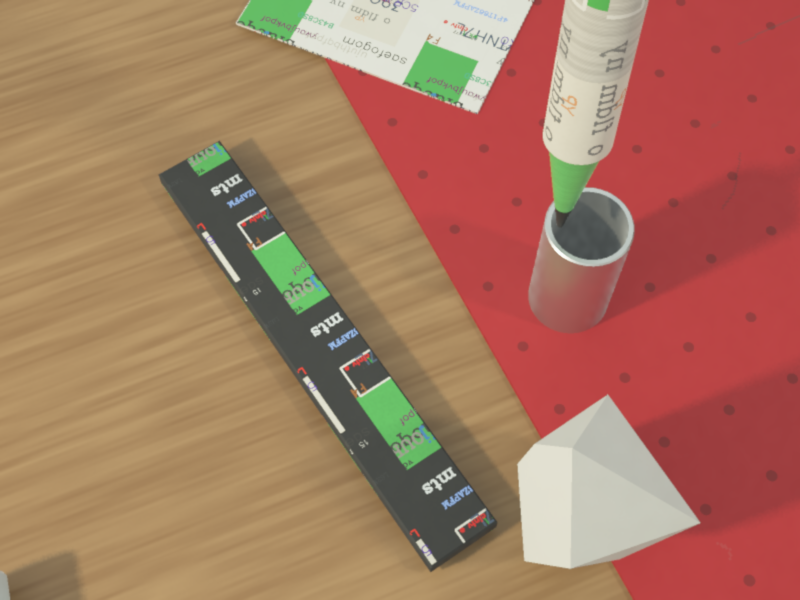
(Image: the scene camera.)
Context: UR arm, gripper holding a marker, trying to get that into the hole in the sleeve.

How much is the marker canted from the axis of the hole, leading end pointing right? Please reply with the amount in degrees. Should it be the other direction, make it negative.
2

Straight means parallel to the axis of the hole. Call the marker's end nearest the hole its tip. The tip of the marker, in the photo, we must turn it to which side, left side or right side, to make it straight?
left

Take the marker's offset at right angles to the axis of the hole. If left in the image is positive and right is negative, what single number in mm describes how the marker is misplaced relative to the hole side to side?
+7 mm

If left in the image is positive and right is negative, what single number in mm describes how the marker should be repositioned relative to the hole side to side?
-7 mm

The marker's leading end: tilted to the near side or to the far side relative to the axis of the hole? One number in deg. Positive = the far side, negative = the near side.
-7

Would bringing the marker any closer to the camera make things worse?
Yes

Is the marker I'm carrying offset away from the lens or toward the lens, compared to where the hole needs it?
It's offset toward the lens.
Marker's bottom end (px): [559, 225]
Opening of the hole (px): [589, 225]
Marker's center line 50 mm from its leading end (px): [587, 92]
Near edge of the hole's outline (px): [580, 258]
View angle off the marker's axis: 37°
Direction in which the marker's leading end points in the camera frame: [-0.01, 0.54, 0.84]
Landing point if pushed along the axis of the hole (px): [558, 232]
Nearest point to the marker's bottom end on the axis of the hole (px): [592, 218]
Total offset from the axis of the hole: 9 mm
